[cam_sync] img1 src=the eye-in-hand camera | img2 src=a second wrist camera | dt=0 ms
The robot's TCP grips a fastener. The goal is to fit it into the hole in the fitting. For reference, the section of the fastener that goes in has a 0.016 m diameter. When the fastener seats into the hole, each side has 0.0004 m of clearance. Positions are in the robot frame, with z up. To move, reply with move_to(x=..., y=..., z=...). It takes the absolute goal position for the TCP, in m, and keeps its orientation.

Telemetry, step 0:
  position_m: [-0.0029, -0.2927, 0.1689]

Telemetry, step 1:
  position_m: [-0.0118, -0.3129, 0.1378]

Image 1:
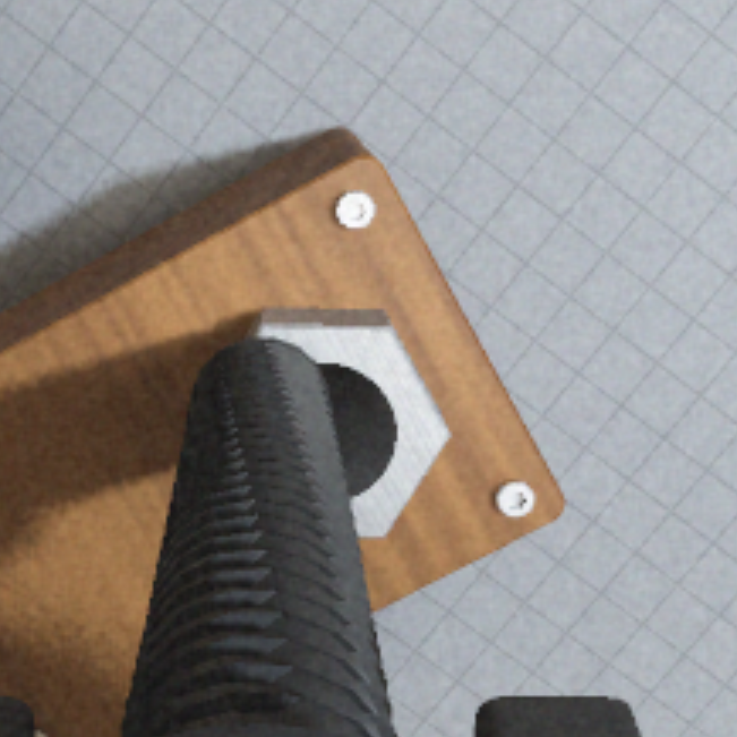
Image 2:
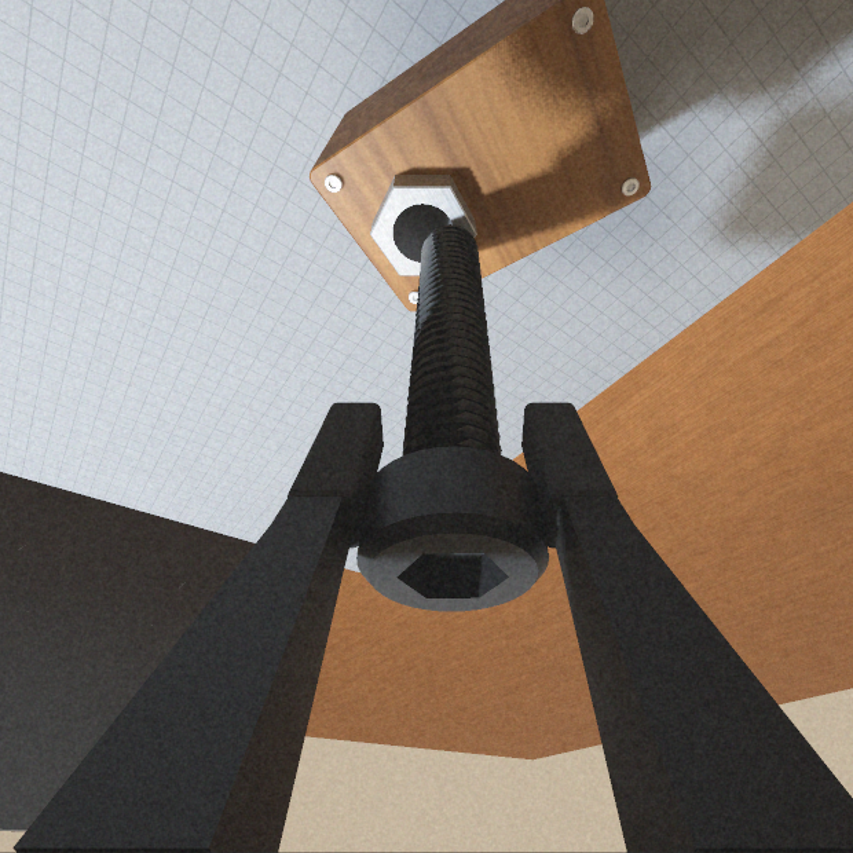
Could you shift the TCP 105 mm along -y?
move_to(x=-0.0118, y=-0.4179, z=0.1378)
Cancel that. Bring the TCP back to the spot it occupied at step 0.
move_to(x=-0.0029, y=-0.2927, z=0.1689)
